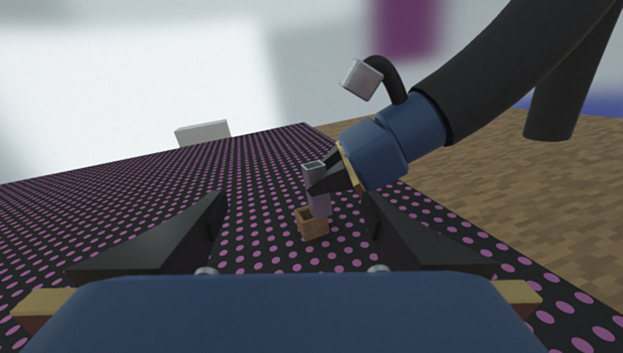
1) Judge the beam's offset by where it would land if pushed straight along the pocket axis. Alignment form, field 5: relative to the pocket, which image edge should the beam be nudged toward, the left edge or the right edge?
Left edge
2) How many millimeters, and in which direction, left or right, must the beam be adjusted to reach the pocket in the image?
12.1 mm, left
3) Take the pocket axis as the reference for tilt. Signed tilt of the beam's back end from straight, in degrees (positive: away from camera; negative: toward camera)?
+3.7°
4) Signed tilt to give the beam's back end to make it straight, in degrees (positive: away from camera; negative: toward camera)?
-3.7°
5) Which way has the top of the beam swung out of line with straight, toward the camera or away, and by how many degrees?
Away from the camera, 3.7°
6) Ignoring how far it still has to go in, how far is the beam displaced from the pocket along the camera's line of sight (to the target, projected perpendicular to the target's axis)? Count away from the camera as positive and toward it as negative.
-7.1 mm
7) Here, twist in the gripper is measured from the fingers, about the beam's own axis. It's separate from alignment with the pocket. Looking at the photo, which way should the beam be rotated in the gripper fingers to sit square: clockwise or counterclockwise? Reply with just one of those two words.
clockwise
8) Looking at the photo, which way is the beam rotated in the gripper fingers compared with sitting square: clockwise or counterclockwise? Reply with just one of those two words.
counterclockwise
